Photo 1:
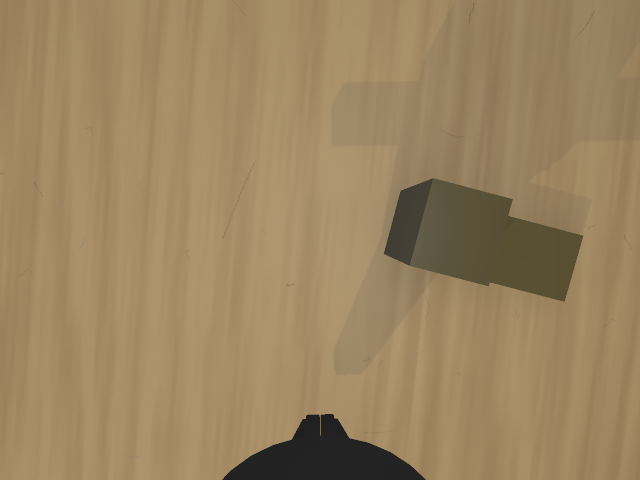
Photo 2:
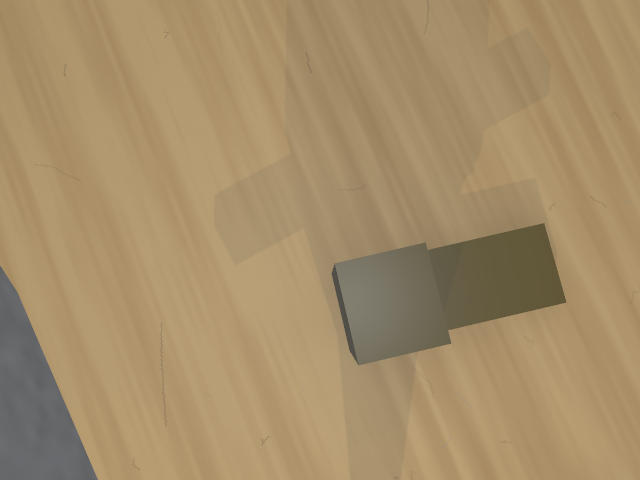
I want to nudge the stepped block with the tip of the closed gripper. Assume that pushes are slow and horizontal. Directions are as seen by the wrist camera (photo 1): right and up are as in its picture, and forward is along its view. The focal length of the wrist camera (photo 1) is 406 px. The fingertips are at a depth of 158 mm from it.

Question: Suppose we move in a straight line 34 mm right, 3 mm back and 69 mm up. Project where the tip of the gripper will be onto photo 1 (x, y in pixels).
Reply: (409, 249)

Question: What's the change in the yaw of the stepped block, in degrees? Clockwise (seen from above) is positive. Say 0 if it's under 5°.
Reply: 8
